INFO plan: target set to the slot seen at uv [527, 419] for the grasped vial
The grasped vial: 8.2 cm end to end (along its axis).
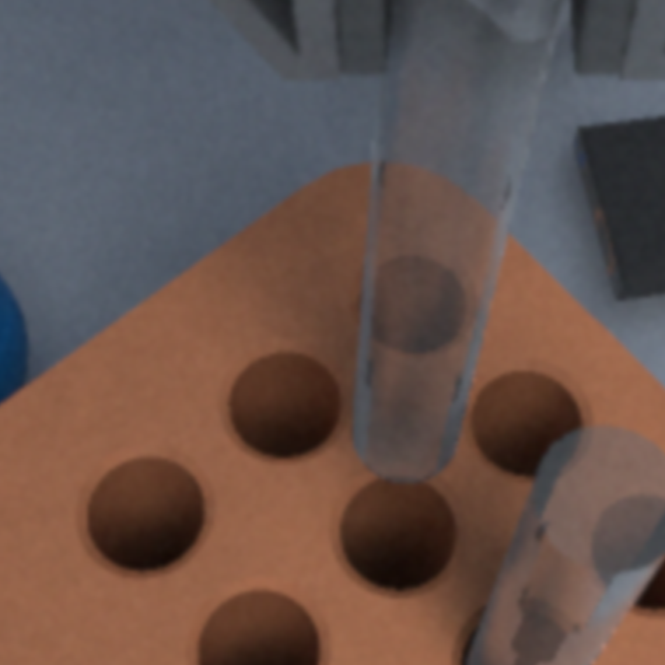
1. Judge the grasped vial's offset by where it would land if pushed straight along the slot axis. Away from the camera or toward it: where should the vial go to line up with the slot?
Away from it
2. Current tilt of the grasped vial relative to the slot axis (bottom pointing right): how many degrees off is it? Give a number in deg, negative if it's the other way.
0.0
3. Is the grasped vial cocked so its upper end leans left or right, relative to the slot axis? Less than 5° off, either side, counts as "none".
none
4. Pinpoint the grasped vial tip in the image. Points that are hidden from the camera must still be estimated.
[404, 435]
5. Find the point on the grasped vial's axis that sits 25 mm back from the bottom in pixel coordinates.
[423, 314]
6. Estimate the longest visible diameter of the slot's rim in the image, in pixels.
114
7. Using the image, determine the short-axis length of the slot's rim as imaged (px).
105
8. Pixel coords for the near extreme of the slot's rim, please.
[515, 471]
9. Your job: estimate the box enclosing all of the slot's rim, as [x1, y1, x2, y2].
[471, 366, 583, 473]
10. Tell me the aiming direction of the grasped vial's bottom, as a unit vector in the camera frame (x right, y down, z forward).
[-0.06, 0.51, 0.86]
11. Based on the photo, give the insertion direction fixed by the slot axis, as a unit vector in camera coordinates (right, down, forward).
[-0.06, 0.51, 0.86]
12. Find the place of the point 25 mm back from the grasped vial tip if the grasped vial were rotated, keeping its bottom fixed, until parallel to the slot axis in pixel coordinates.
[423, 314]
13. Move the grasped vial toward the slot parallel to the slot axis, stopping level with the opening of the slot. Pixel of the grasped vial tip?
[400, 463]
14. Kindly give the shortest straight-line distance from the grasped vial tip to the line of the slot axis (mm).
13
